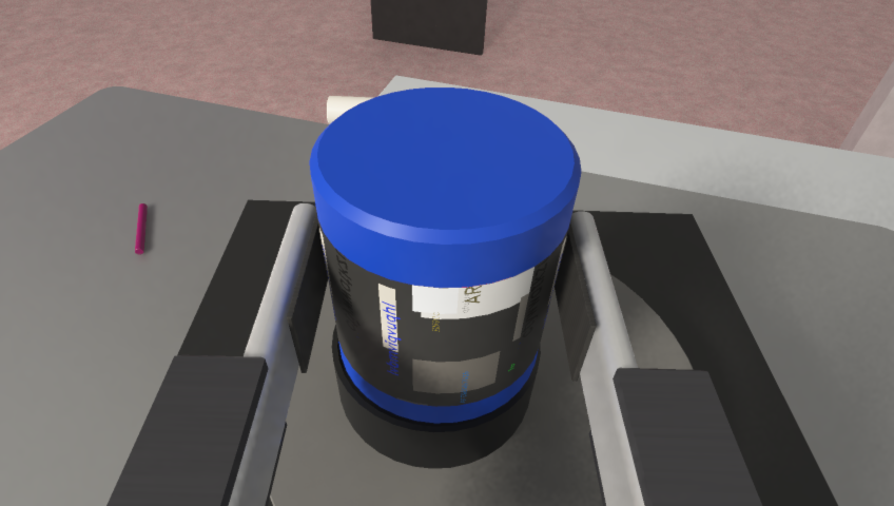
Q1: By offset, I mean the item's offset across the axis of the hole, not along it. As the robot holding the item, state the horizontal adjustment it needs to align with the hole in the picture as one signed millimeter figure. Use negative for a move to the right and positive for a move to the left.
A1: +0.8 mm

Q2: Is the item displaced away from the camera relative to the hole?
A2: No

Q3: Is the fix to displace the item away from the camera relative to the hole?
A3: Yes

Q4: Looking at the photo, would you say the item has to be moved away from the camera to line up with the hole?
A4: Yes
